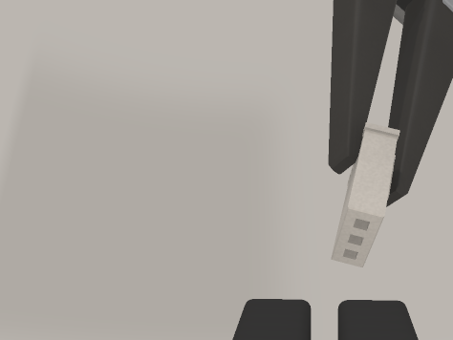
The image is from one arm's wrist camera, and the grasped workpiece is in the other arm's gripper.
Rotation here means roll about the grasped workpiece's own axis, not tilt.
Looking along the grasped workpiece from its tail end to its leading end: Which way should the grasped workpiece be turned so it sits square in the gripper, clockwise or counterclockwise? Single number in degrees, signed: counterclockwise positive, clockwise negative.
+28
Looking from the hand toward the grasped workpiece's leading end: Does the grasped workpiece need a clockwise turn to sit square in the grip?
no
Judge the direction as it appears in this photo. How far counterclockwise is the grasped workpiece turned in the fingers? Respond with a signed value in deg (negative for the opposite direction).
+28
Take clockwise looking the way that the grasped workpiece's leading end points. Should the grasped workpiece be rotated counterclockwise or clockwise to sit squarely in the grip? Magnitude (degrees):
counterclockwise, 28 deg
